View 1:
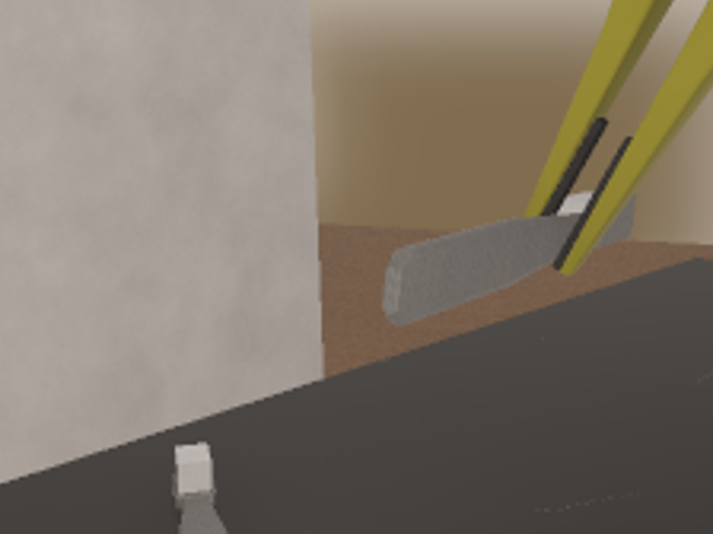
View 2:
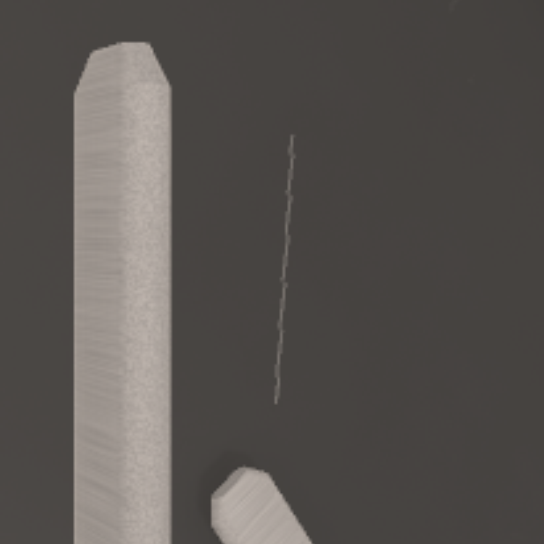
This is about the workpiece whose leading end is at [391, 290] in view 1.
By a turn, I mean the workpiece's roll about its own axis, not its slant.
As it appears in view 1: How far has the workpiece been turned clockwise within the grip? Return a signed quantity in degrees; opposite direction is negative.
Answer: -23.6
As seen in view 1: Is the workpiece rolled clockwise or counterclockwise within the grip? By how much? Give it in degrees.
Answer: counterclockwise, 23.6°
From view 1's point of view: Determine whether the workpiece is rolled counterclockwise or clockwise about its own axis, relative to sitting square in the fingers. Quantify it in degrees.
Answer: counterclockwise, 23.6°
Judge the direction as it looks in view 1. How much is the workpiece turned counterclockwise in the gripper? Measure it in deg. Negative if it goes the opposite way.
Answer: 23.6
